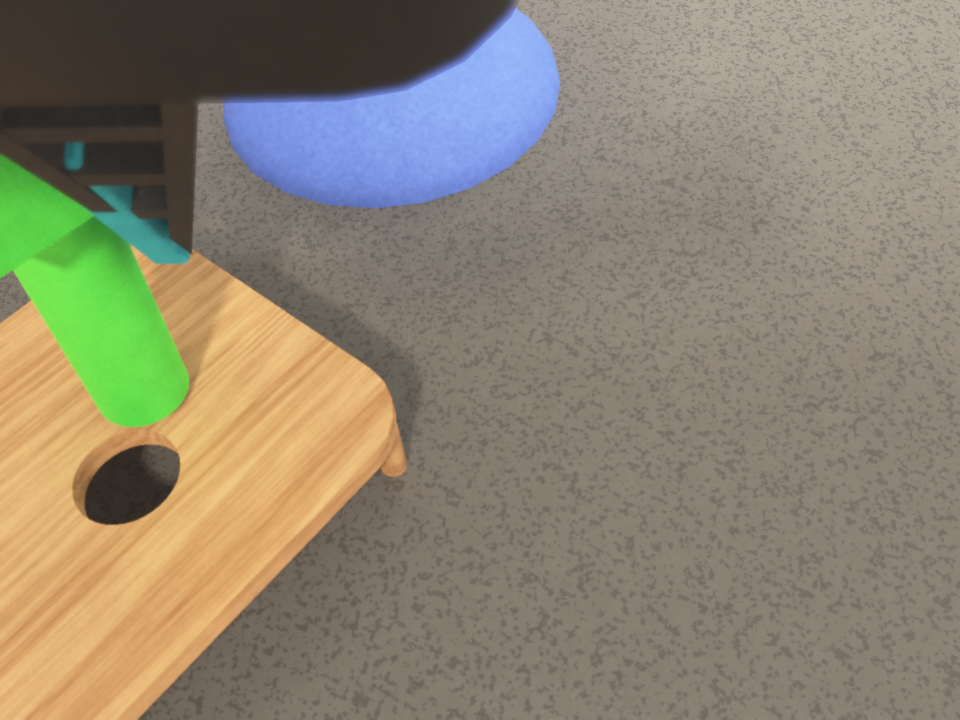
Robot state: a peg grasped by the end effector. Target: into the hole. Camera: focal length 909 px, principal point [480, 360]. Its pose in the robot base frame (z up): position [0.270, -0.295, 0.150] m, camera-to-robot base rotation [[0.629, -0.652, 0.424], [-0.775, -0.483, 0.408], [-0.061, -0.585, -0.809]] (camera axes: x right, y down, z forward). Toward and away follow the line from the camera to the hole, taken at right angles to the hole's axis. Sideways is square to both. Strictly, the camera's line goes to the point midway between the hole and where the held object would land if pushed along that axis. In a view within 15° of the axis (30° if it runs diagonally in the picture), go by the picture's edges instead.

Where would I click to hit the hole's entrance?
[126, 475]
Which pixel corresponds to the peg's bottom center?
[143, 388]
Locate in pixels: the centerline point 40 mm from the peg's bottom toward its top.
[55, 223]
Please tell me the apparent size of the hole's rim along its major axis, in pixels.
115 px
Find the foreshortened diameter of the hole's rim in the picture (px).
86 px
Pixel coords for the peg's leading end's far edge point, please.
[122, 361]
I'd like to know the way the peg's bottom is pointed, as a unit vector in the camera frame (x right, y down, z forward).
[0.01, 0.60, 0.80]
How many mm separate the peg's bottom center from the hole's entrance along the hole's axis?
2 mm
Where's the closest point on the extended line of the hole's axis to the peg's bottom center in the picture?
[121, 469]
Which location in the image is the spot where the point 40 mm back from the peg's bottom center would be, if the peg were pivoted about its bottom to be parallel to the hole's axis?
[39, 228]
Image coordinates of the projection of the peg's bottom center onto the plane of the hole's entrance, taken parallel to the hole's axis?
[147, 395]
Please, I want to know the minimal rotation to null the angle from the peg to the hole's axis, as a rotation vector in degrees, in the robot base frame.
[-1, -3, 0]
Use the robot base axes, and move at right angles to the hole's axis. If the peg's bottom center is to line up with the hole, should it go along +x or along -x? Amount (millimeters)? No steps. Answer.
-x, 12 mm
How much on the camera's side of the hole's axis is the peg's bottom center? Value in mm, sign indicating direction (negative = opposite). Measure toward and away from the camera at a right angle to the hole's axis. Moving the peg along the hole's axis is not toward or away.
-12
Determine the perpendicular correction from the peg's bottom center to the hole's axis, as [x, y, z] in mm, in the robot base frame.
[-12.5, -10.2, 0.0]
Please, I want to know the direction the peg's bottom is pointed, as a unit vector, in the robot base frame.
[-0.05, 0.03, -1.00]
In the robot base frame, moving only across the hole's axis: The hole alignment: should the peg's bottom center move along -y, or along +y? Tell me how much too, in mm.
-y, 10 mm
